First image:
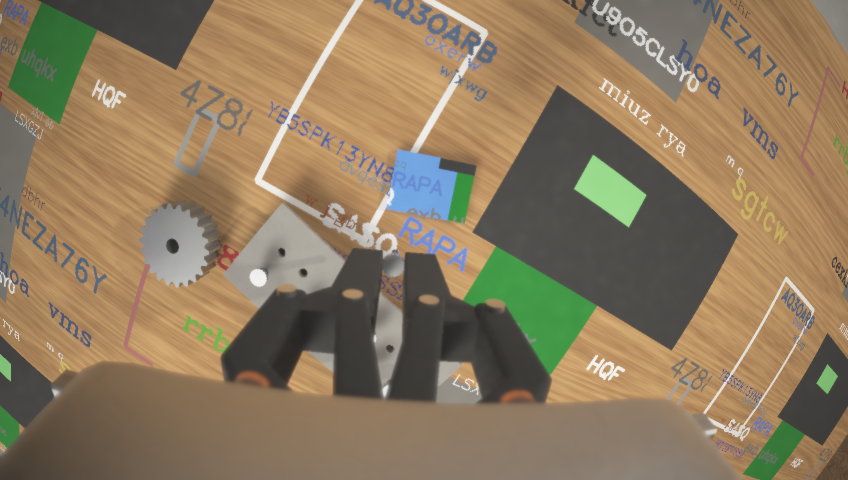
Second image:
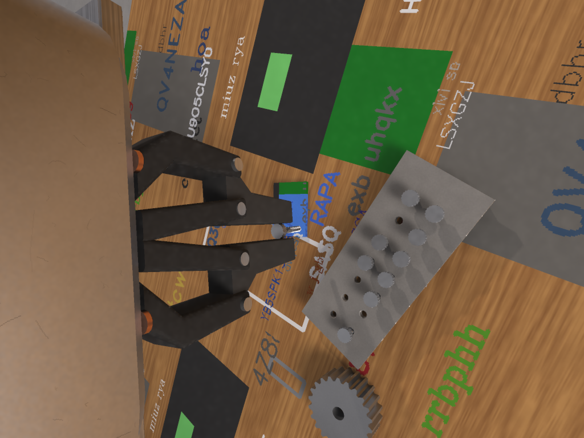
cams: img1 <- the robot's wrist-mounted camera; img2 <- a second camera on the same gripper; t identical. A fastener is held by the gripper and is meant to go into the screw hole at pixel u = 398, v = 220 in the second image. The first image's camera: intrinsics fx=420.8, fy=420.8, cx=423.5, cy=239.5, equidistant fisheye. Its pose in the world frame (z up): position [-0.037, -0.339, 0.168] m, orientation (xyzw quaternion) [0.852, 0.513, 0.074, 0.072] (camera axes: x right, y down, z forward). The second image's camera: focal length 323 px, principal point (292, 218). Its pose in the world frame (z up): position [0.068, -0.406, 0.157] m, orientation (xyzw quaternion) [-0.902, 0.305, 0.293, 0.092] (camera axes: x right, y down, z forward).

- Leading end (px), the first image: (395, 253)
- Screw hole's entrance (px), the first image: (389, 349)
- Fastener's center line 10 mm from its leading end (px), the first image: (394, 260)
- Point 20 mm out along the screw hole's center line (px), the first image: (388, 372)
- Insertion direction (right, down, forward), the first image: [-0.05, -0.20, 0.98]
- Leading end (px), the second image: (298, 228)
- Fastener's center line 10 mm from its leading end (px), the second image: (286, 230)
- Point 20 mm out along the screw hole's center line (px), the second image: (383, 221)
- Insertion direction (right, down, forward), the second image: [0.58, -0.01, 0.81]
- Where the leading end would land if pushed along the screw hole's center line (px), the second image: (315, 227)
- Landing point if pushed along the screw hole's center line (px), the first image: (396, 244)
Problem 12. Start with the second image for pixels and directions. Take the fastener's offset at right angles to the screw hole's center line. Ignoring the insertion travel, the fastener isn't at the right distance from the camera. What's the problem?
It's too far from the camera.
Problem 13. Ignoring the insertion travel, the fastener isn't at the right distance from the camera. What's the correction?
Bring it closer to the camera.
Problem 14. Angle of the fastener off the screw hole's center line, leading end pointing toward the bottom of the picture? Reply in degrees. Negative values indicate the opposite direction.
-2
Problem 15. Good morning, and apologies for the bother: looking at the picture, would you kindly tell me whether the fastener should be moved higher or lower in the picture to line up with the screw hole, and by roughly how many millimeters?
Higher, by 0.8 mm
